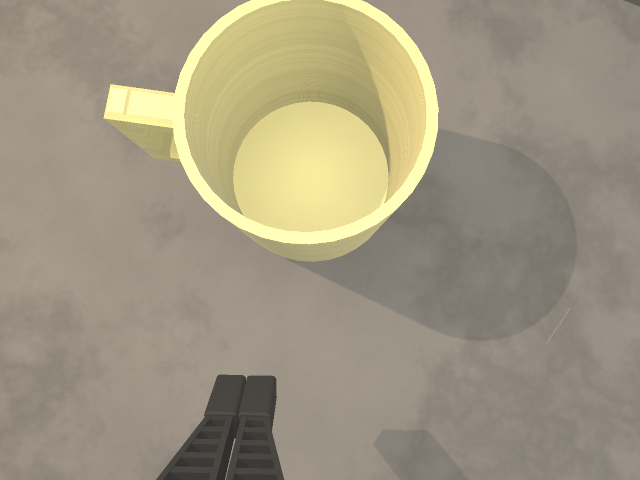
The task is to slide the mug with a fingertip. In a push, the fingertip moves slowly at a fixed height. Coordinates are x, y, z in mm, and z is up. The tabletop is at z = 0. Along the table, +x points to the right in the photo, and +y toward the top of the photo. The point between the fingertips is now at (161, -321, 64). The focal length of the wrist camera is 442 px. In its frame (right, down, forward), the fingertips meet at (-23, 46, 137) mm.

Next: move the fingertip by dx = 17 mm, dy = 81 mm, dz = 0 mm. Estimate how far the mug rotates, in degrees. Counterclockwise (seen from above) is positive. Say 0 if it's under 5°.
13

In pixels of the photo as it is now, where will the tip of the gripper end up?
(304, 135)

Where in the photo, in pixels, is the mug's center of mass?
(294, 155)
